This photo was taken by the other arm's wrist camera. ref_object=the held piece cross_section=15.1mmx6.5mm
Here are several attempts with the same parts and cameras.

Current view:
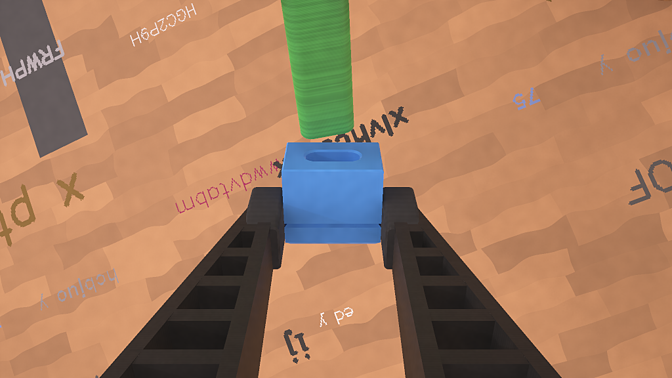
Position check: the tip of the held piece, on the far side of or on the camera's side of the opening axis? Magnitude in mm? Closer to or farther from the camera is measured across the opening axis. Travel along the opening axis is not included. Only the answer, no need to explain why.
2.0 mm to the far side
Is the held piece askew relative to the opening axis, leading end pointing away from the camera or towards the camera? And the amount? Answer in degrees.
22.7 degrees away
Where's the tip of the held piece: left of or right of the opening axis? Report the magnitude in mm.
1.5 mm left
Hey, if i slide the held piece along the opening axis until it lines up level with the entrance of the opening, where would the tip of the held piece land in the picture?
(327, 152)

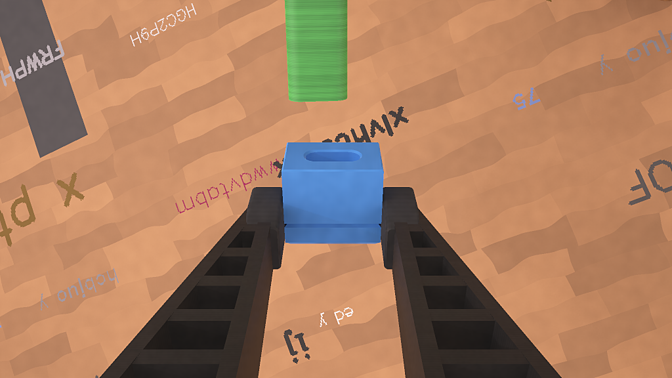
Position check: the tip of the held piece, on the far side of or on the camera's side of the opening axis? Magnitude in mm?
5.1 mm to the camera's side
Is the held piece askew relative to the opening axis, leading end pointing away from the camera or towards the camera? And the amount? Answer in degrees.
5.6 degrees towards
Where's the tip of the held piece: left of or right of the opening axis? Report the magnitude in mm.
3.8 mm left
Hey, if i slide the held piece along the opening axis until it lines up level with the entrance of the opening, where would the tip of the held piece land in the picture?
(319, 163)

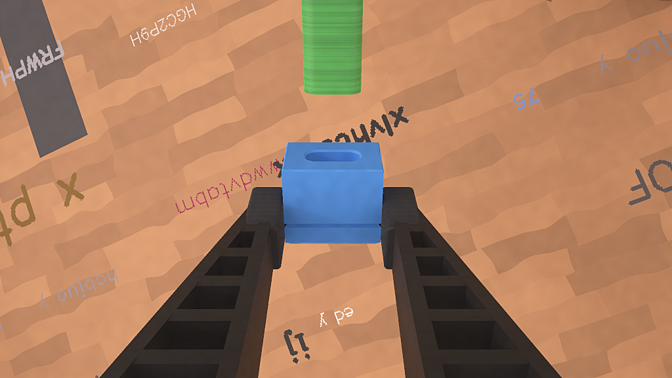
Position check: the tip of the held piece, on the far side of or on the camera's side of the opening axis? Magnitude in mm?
0.0 mm
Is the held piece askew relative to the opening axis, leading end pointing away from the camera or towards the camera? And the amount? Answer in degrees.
0.0 degrees
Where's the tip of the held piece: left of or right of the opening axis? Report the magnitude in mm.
0.0 mm
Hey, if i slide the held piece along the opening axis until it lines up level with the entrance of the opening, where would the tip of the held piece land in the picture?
(332, 155)

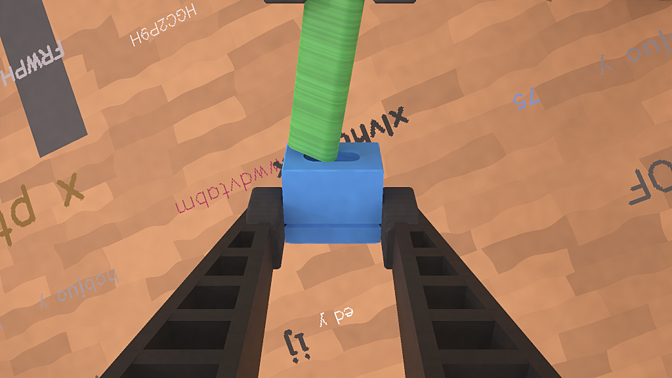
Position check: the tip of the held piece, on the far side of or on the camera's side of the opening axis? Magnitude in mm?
0.3 mm to the far side
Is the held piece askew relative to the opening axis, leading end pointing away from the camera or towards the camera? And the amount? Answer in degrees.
5.6 degrees away
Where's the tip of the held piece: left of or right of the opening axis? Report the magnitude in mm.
5.8 mm left
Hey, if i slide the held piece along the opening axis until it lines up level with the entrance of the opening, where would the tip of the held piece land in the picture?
(312, 155)

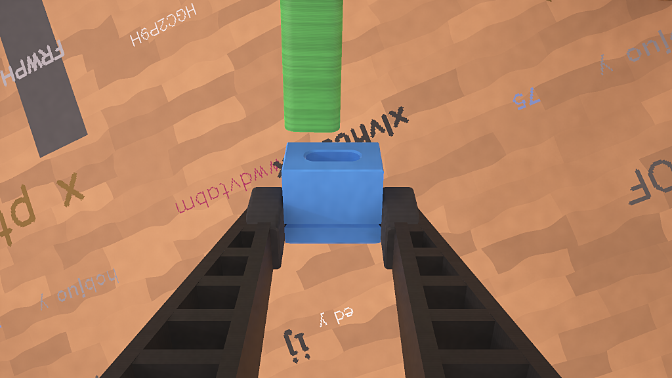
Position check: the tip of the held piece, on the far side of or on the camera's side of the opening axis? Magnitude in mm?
0.9 mm to the camera's side
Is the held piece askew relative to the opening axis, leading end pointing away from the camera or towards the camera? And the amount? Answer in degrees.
4.0 degrees away
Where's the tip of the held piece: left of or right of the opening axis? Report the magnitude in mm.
5.6 mm left
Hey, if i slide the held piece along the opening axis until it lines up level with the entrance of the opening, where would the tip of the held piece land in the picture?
(312, 157)

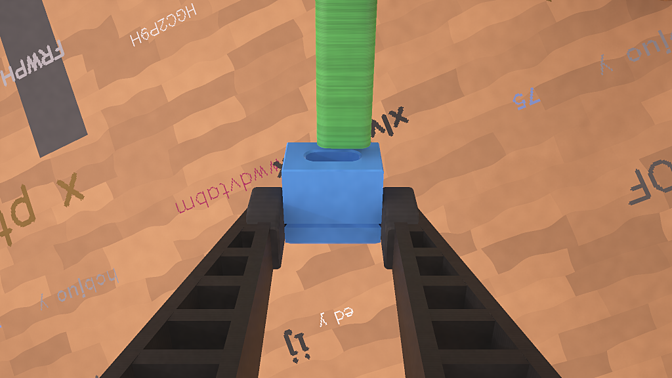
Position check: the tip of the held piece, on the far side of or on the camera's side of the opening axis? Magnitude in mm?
1.1 mm to the far side
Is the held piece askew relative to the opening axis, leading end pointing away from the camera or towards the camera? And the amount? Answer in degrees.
3.6 degrees away
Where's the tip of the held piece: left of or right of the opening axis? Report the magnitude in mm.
3.1 mm right
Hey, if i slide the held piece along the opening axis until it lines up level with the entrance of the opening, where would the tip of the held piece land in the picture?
(343, 153)

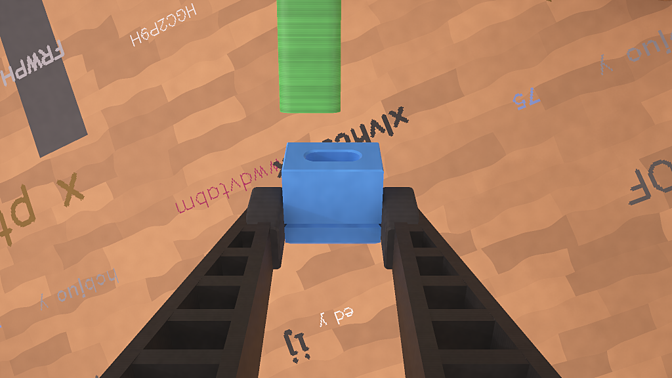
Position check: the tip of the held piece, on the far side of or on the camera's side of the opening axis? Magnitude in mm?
11.4 mm to the camera's side
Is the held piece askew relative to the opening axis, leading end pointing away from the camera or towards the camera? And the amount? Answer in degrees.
11.4 degrees towards
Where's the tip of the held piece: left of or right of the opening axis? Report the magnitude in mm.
5.8 mm left
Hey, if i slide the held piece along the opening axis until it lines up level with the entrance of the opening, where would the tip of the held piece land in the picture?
(311, 174)
